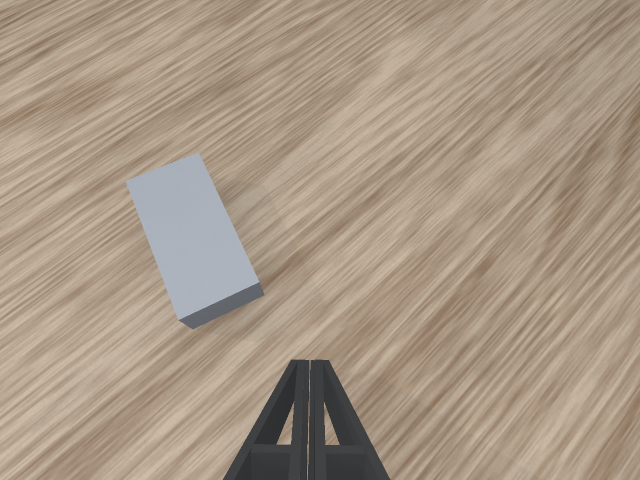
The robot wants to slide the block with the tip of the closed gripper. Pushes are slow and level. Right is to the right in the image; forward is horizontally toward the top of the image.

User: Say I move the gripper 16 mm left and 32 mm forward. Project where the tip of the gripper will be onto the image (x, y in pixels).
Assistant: (255, 257)

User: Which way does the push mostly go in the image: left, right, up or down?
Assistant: up

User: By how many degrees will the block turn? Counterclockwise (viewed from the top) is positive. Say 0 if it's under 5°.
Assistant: 15
